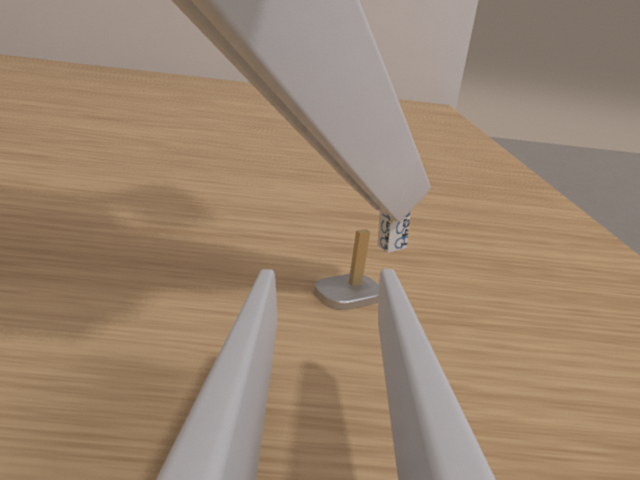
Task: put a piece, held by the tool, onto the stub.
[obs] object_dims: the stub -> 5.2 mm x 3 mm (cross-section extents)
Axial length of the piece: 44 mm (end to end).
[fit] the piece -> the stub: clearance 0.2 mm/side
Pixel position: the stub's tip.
(363, 231)

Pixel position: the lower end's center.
(392, 247)

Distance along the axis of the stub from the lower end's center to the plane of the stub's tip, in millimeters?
1 mm

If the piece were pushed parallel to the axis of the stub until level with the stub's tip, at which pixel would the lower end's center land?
(391, 248)

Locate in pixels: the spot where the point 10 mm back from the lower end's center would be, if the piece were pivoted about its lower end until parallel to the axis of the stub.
(396, 223)

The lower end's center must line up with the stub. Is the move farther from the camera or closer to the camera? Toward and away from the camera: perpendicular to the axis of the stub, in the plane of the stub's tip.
farther

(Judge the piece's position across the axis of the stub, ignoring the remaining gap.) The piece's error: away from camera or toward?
Toward the camera.

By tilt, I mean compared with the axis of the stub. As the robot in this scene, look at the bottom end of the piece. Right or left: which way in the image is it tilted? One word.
right

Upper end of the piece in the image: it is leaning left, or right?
left
